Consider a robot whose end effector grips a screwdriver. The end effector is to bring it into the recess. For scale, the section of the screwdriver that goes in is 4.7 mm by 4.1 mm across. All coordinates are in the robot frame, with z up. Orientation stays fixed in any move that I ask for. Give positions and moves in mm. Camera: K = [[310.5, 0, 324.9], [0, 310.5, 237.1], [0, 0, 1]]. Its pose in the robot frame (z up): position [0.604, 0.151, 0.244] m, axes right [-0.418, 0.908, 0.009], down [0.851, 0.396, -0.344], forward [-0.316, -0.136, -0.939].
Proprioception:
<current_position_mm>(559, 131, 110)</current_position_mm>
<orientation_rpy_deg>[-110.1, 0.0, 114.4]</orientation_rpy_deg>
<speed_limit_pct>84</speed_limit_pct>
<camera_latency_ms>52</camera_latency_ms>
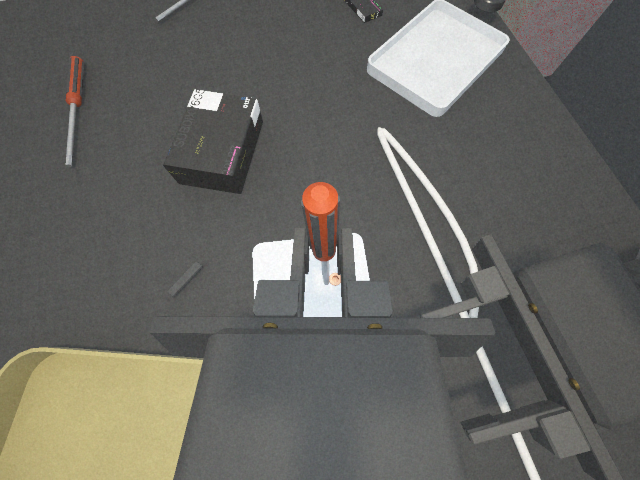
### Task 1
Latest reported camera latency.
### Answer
52 ms
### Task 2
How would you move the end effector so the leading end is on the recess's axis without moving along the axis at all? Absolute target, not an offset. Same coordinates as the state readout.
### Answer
(554, 136, 110)
